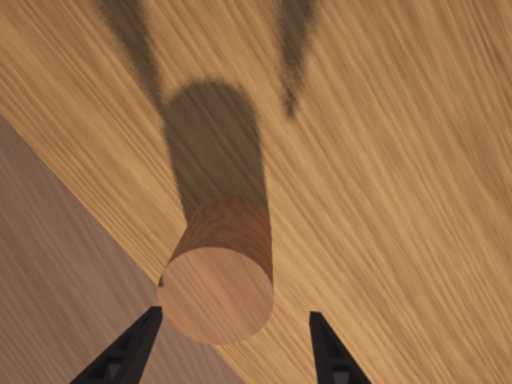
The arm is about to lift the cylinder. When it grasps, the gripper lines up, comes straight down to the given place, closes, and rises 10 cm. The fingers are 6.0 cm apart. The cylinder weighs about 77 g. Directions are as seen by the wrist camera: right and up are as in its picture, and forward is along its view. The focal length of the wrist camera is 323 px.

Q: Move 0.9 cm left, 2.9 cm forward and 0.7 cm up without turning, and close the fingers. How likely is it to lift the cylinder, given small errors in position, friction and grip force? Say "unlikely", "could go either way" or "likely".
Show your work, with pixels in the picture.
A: Open fingertips: (160, 276) and (280, 280)
Their height above the table: 4.3 cm
Way in: clear.
The fingers overlap it by 2.1 cm from their tips.
Width at the pads: 5.0 cm
Once gripped, the pads press on it head-on.
Weight: about 77 g
Center of mass: (224, 260), 0.4 cm horizontally from the middle of where it's gripped
The pads can hold that.
Answer: likely
